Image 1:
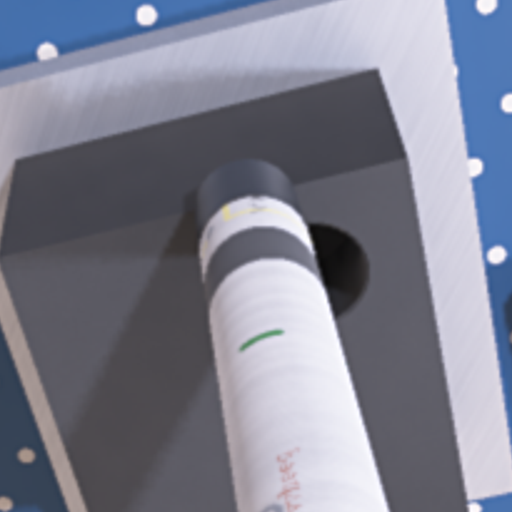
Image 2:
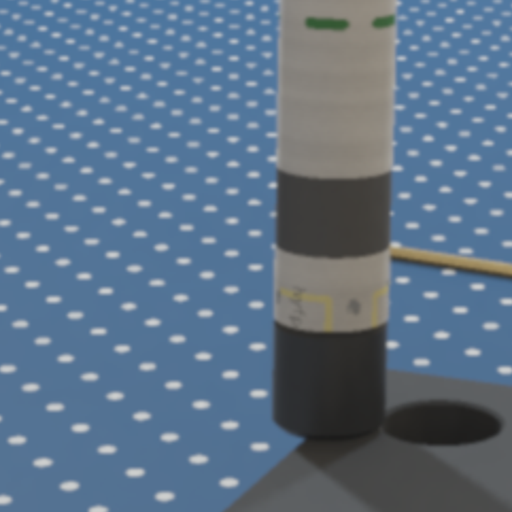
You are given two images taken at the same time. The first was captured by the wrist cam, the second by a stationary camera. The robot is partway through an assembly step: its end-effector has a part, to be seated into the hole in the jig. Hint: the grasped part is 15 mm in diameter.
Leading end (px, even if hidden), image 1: [245, 207]
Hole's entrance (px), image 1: [312, 276]
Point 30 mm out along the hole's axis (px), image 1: [330, 374]
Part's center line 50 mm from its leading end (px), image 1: [281, 372]
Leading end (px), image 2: [328, 424]
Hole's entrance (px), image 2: [441, 422]
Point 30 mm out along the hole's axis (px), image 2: [445, 203]
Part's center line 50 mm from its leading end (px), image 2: [337, 48]
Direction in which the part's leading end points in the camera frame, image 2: [-0.03, 0.99, 0.14]
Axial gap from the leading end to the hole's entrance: 0.4 mm
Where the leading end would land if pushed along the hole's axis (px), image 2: [328, 427]
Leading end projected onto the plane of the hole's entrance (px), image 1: [245, 206]
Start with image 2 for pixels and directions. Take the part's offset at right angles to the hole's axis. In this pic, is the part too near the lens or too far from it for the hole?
Too near
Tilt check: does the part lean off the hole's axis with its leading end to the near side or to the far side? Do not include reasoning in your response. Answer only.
Near side
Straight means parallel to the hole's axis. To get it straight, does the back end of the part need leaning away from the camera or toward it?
Toward the camera
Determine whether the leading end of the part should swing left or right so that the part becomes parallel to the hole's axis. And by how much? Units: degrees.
Right, 1°
